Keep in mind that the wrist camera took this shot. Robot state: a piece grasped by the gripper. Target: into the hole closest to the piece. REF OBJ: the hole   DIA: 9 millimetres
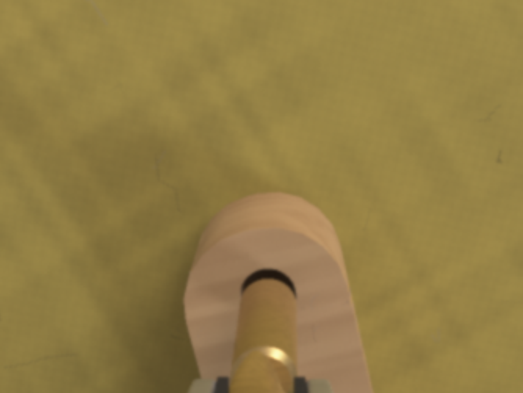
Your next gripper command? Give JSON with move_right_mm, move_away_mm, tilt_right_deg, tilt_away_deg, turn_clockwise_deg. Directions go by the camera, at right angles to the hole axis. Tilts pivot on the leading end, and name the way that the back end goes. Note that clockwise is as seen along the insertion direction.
{"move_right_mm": -0.1, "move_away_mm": 0.0, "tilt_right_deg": 0, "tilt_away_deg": 0, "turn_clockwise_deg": 0}
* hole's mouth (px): (268, 295)
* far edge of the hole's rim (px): (266, 322)
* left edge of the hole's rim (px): (239, 294)
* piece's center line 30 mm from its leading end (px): (264, 372)
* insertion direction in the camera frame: [0.00, -0.30, 0.96]
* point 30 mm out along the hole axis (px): (264, 360)
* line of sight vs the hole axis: 17°
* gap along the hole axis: 0.5 cm
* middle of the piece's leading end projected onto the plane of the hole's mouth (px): (268, 296)
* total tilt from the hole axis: 0°
